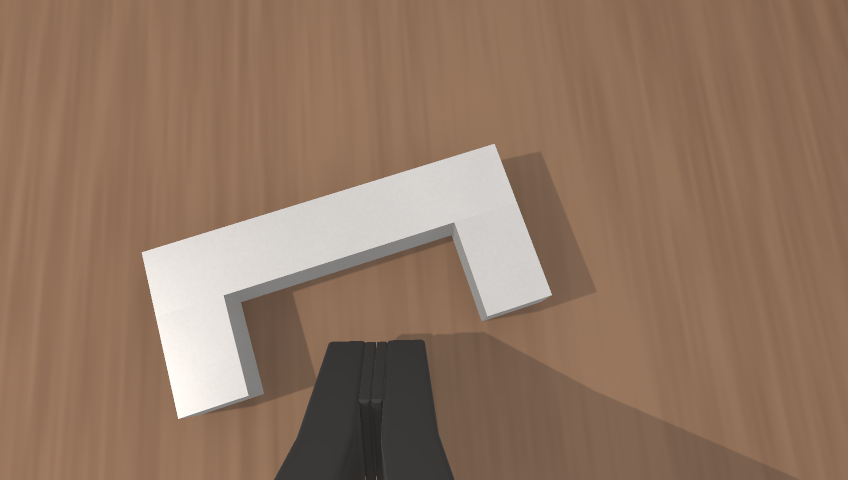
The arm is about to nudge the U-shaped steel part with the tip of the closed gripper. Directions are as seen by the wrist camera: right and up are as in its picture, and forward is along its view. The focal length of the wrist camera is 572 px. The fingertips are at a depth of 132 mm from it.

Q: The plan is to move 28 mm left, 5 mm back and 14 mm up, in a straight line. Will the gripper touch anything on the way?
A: Yes
